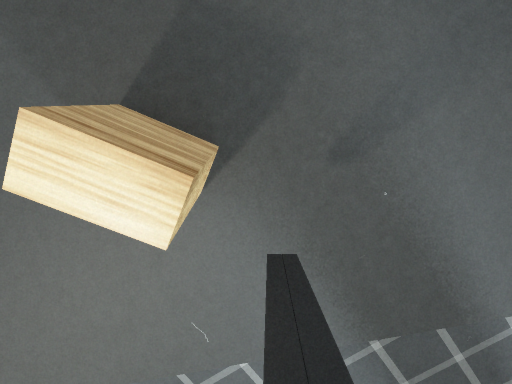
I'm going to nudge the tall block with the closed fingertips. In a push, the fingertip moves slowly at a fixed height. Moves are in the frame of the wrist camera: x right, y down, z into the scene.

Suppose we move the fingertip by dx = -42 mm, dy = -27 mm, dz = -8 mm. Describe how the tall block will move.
It slides along with almost no turn.

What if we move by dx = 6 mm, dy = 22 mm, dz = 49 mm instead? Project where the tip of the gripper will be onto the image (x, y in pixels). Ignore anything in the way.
(284, 280)

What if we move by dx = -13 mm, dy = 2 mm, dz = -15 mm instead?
(249, 273)
